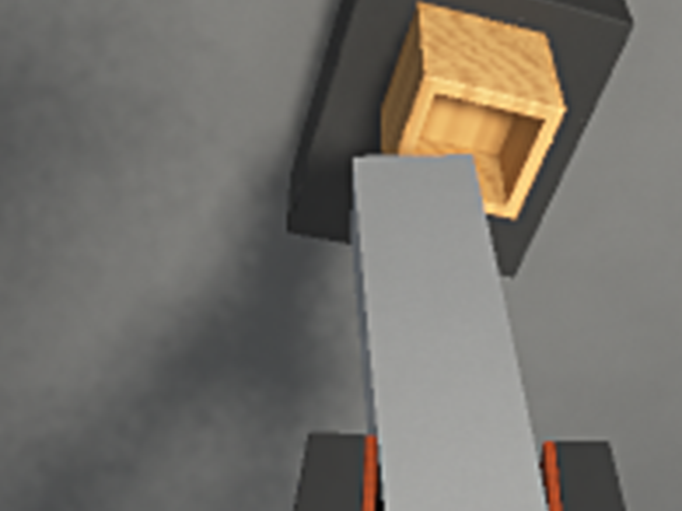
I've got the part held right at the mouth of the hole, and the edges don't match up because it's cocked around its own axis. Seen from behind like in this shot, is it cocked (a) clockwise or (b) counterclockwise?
b
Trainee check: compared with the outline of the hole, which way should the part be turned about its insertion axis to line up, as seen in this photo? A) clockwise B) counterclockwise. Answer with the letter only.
A
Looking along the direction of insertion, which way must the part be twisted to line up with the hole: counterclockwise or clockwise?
clockwise
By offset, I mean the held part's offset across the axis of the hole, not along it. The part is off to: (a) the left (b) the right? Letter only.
a
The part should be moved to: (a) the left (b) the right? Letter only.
b
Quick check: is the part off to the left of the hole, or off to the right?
It's off to the left.
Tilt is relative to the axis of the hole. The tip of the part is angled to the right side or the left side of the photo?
It is angled to the left side.
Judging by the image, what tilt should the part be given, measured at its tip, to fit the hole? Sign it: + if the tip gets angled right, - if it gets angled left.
3°
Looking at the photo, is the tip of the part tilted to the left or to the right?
To the left.
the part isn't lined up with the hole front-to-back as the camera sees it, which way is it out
forward, toward the camera
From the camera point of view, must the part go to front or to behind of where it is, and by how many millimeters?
To behind, 5.3 mm
